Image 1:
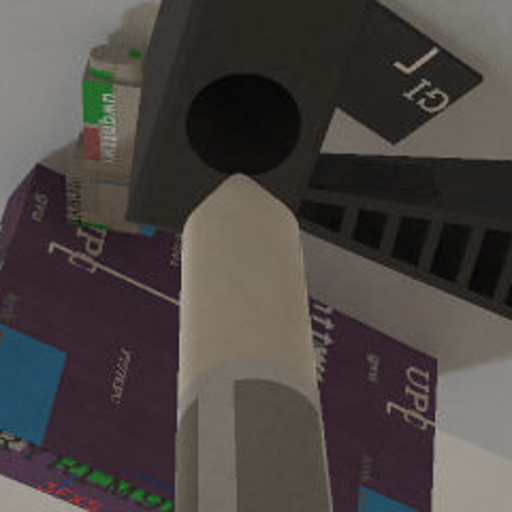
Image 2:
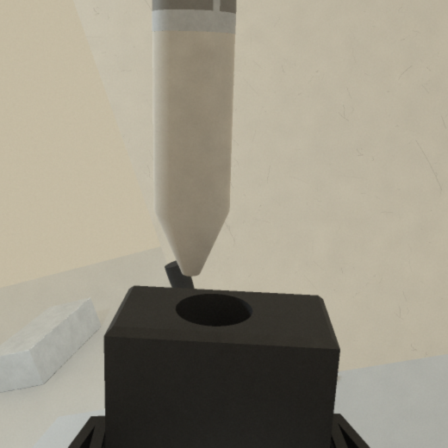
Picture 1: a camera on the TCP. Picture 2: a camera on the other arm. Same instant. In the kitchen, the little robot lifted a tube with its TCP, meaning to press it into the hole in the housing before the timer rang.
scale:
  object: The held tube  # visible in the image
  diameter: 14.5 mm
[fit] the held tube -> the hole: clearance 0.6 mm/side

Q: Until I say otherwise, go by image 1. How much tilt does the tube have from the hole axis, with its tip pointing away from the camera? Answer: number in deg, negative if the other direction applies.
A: -1.1
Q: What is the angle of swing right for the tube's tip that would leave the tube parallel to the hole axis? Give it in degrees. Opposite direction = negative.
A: 0.7
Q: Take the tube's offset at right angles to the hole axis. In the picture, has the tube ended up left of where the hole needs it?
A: Yes
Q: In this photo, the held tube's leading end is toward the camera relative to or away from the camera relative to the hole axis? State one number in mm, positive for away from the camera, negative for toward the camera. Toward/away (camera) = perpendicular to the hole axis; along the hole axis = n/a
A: 4.8
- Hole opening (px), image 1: (243, 125)
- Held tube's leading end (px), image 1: (238, 185)
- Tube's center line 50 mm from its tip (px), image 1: (250, 449)
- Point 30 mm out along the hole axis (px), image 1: (247, 246)
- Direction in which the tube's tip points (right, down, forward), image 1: [-0.05, -0.43, 0.90]
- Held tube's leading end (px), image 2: (191, 272)
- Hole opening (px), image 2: (214, 308)
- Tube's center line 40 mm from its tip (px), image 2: (193, 62)
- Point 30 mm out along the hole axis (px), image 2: (220, 162)
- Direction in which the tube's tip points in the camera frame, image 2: [-0.03, 0.96, 0.27]
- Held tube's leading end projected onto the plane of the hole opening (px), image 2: (190, 309)
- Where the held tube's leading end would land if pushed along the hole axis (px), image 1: (238, 157)
